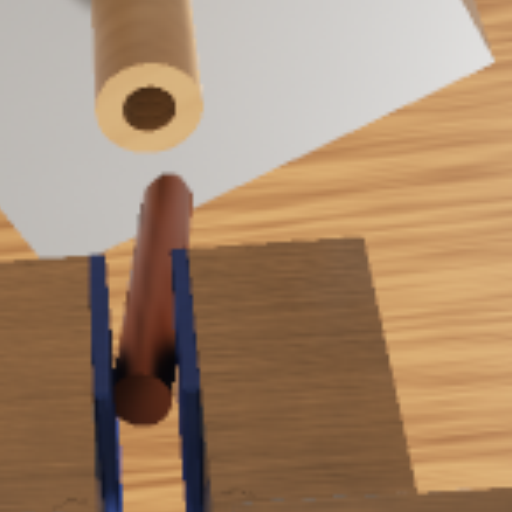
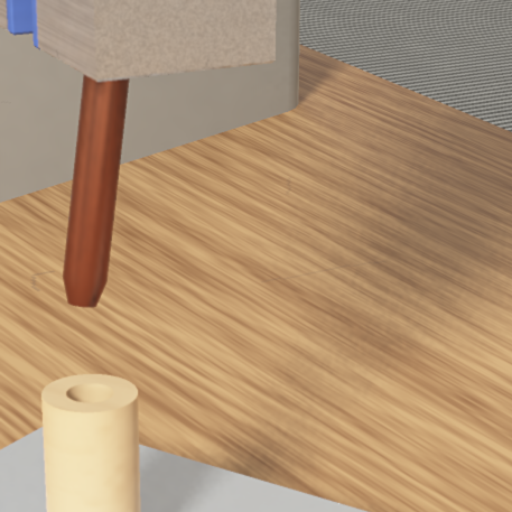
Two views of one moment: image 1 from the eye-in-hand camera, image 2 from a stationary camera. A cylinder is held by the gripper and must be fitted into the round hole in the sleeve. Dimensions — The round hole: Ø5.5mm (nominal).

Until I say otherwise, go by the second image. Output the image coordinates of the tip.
(82, 304)
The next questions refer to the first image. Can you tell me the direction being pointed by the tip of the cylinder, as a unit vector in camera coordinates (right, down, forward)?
[0.15, -0.53, 0.84]
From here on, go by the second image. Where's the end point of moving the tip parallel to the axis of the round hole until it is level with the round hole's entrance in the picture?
(85, 399)
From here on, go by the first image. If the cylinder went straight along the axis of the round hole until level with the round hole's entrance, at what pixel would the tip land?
(163, 117)
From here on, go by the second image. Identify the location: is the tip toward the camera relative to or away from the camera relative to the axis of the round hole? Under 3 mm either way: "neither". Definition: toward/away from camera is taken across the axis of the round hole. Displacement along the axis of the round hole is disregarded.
neither
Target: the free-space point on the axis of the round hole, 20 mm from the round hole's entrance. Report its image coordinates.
(84, 231)
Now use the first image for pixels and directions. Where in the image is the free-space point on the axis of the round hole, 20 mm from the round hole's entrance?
(158, 229)
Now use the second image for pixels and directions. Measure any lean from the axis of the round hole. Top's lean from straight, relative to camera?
10.0° away from the camera.
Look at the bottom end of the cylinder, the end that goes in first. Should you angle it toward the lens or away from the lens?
away
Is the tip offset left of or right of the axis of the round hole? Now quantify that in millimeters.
1 mm left
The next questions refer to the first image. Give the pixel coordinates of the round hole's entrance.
(149, 109)
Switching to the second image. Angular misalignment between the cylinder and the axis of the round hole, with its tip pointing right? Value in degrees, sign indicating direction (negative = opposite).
-7.7
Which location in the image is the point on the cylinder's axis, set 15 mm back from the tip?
(96, 174)
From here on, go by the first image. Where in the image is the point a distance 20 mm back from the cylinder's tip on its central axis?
(156, 286)
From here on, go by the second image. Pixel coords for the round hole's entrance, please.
(90, 393)
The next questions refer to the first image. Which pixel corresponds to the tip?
(169, 187)
